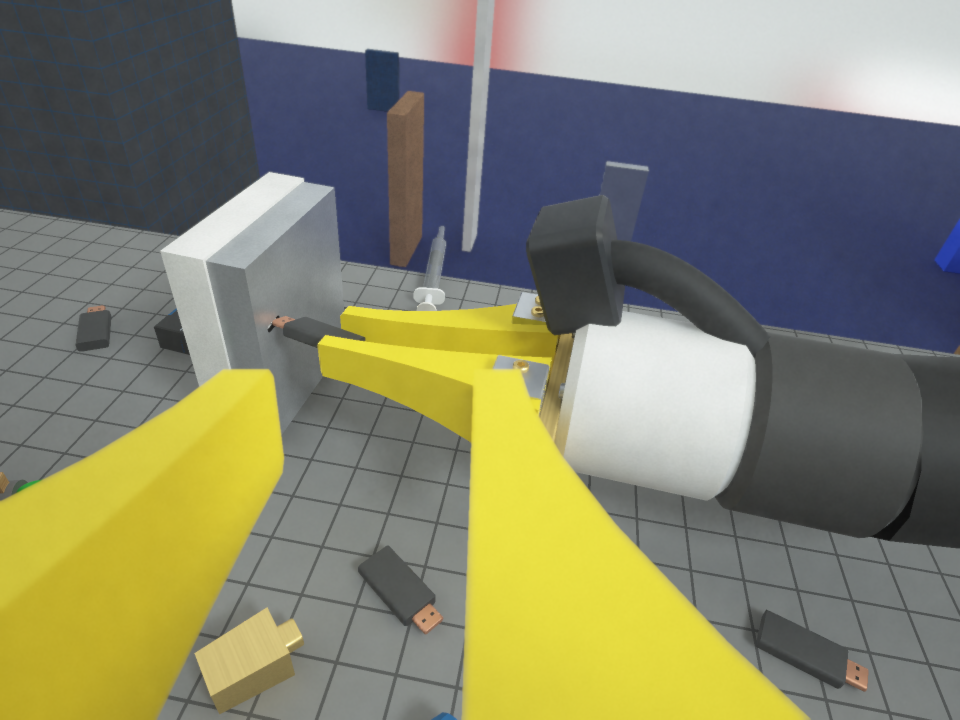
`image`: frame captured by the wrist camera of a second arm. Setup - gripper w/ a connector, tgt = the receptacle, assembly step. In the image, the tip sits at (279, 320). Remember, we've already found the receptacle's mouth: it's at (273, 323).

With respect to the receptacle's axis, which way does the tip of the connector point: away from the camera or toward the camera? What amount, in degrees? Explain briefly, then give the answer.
Tip at (279, 320)
10 mm back along its center line: (301, 328)
If it were straight, that would be at (303, 325)
The difference has a component of 1.7 px toward the camera
At about 1.16 px/mm, that's 1.7 / 1.16 = 1.5 mm
Its back end leans asin(1.5 / 10) = 9° that way, so its tip points away from the camera
Answer: Away, 9 degrees
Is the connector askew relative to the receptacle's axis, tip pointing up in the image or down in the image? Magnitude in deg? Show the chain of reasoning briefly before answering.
Tip at (279, 320)
10 mm back along its center line: (301, 328)
If it were straight, that would be at (303, 325)
The difference has a component of 2.9 px down in the image
At about 2.66 px/mm, that's 2.9 / 2.66 = 1.1 mm
Its back end leans asin(1.1 / 10) = 6° that way, so its tip points up in the image
Answer: Up, 6 degrees
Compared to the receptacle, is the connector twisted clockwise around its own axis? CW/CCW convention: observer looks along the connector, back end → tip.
Yes
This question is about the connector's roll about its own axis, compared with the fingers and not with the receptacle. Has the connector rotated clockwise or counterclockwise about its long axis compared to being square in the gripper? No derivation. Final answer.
Clockwise
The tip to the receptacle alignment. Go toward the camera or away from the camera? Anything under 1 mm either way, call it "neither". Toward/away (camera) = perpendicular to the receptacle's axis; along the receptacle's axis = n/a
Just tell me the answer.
Toward
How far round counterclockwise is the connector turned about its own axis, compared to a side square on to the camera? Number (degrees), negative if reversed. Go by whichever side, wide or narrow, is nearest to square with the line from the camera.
25
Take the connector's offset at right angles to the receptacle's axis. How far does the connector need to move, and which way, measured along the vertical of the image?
1.7 mm toward the bottom
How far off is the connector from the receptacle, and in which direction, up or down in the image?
1.7 mm up
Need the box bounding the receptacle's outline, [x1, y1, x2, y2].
[267, 315, 279, 332]
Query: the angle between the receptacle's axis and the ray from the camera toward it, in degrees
63 degrees
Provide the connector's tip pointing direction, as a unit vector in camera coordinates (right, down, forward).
[-0.91, -0.31, 0.29]
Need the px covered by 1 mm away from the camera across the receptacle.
1.3
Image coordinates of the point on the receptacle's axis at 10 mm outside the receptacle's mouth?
(298, 329)
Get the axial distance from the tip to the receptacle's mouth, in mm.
0.9 mm
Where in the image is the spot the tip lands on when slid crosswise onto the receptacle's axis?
(275, 324)
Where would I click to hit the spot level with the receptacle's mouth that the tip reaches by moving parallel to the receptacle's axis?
(277, 320)
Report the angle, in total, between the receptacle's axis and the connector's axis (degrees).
11 degrees
